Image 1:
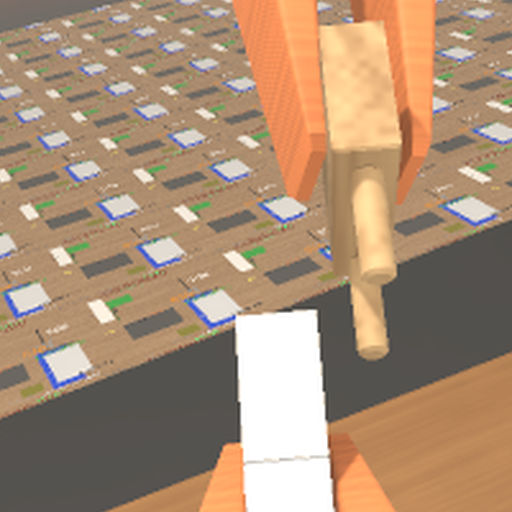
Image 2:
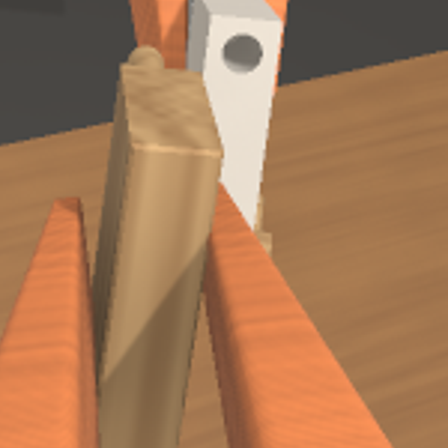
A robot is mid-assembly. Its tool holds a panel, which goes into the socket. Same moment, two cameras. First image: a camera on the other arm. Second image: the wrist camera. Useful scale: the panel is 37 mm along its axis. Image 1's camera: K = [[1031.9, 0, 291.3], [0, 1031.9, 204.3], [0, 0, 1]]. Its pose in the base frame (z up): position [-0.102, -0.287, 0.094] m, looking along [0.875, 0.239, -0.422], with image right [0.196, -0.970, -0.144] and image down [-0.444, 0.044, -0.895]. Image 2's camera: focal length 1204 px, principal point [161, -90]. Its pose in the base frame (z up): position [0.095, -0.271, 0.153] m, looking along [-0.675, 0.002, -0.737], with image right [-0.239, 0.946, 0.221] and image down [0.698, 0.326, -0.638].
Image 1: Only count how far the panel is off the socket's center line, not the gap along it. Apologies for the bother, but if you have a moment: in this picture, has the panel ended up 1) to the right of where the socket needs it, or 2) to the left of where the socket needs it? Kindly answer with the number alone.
1
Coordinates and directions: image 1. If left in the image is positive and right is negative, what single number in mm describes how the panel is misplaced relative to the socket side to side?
-13 mm
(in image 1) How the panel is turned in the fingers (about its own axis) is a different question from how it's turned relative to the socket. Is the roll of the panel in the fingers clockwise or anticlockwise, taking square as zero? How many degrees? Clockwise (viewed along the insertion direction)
Clockwise, 12.5°
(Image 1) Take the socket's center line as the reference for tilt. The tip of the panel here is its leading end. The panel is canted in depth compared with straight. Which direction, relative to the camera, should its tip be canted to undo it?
Away from the camera
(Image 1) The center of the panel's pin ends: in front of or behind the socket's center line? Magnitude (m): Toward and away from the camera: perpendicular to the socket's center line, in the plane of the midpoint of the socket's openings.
Behind, 0.001 m
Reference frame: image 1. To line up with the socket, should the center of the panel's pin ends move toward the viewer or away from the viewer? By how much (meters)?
Toward, 0.001 m
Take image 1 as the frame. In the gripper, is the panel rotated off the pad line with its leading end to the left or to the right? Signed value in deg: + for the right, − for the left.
0.7
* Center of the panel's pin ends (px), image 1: [376, 320]
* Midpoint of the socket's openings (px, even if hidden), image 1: [282, 352]
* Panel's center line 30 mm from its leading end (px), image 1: [353, 135]
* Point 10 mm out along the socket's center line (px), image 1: [276, 280]
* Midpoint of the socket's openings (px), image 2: [229, 147]
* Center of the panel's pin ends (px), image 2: [132, 153]
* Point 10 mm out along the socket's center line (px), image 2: [241, 173]
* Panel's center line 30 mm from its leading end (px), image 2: [148, 283]
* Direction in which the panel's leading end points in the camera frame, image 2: [-0.08, -0.25, 0.97]
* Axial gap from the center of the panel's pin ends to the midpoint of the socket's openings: 0.004 m
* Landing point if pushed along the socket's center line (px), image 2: [130, 144]
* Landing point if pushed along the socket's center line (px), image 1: [379, 346]
